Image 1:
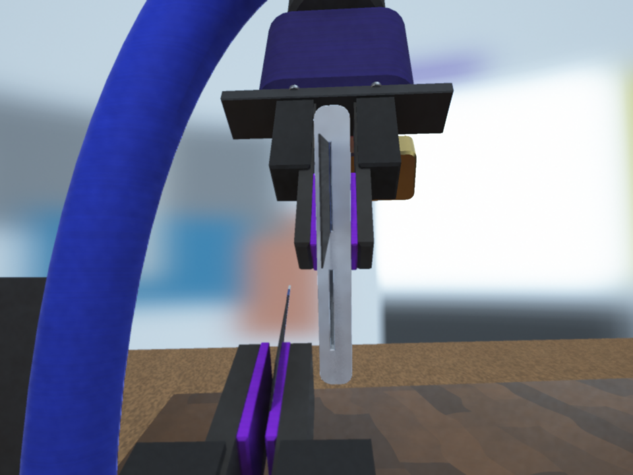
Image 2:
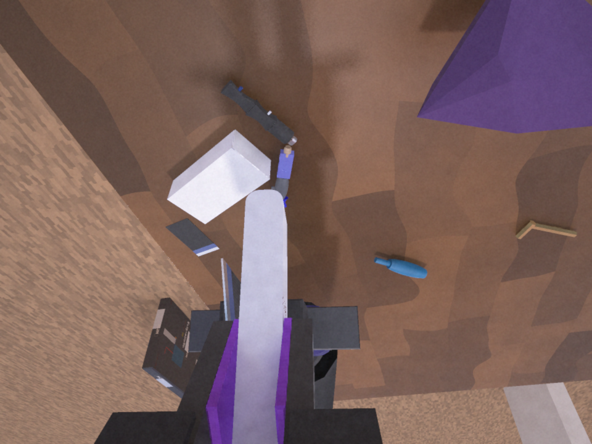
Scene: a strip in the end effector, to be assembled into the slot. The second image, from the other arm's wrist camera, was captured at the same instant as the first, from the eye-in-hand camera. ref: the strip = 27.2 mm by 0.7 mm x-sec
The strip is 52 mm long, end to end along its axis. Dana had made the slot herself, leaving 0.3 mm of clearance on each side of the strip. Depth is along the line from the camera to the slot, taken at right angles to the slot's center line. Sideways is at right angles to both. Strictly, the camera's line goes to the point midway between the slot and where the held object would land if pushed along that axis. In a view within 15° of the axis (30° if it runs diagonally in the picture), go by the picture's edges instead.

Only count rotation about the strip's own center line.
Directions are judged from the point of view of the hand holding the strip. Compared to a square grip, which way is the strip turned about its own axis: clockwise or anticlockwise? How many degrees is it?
clockwise, 9.4°
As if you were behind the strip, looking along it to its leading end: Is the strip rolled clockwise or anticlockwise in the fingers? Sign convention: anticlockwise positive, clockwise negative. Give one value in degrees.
-9.4
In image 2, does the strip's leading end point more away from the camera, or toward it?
toward
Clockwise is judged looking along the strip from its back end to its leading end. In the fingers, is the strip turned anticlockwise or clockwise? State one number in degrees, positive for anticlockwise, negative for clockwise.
-9.4
